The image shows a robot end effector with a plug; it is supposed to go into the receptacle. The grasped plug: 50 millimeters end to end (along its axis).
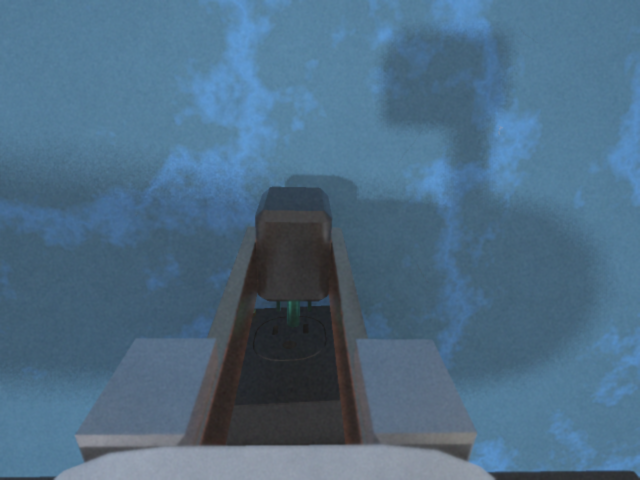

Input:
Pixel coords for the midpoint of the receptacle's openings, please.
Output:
(290, 336)
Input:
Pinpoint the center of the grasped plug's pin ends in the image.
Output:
(293, 315)
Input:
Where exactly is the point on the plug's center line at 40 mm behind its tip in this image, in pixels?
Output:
(294, 223)
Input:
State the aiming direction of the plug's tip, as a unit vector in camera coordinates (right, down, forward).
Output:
[-0.03, 0.92, 0.39]
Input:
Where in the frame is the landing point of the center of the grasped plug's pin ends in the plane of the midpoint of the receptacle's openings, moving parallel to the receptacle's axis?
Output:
(294, 334)
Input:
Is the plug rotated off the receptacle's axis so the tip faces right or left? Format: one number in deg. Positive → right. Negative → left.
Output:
-3.0
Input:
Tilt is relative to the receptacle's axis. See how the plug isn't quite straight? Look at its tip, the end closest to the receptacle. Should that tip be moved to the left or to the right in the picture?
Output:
Right
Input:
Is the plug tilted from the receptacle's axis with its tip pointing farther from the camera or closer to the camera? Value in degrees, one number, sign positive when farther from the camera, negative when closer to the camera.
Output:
7.0
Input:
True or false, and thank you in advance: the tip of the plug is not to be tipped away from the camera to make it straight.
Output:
True
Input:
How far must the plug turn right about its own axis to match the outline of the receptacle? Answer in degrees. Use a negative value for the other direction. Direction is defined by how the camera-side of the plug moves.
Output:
0.0
